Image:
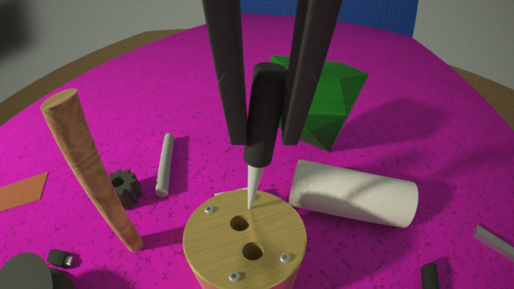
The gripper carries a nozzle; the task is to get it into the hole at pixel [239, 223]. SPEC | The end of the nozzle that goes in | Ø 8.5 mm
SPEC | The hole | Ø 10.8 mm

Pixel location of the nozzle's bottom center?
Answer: (249, 208)

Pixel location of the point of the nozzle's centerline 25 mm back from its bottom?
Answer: (254, 177)

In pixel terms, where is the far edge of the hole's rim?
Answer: (239, 215)

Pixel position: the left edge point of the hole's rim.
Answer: (229, 223)

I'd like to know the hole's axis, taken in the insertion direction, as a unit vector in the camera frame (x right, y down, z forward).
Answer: [0.00, 0.80, 0.60]

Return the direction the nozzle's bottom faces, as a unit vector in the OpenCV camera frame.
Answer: [-0.12, 0.80, 0.59]

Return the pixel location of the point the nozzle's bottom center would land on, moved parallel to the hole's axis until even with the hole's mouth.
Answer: (249, 208)

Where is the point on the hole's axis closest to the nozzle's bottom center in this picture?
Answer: (239, 222)

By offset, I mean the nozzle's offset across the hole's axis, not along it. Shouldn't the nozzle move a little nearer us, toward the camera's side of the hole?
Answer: Yes

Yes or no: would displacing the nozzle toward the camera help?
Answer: Yes

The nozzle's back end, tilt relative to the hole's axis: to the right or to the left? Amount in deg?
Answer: 7° right

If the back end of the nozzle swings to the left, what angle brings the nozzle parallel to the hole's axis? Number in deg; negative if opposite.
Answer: 7

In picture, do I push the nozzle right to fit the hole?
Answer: No

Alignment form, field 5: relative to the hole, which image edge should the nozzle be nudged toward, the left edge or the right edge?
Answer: Left edge
